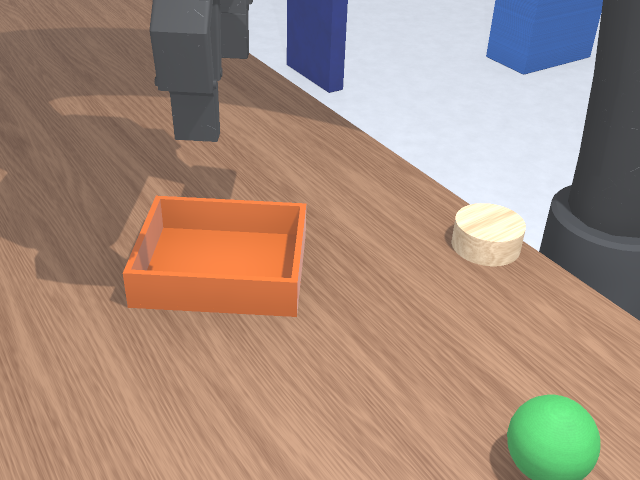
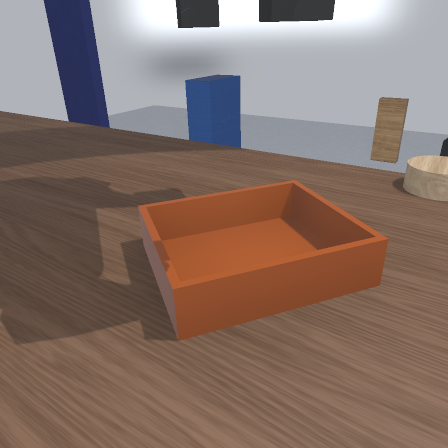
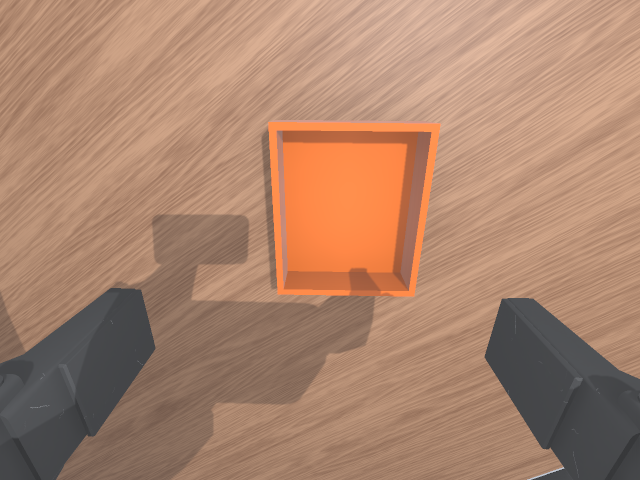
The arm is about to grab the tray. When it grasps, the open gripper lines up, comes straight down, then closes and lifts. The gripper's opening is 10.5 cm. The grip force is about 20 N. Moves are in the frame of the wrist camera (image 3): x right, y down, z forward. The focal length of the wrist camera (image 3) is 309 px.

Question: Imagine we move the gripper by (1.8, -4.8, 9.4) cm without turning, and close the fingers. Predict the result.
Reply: It's held firmly, and lifts cleanly.
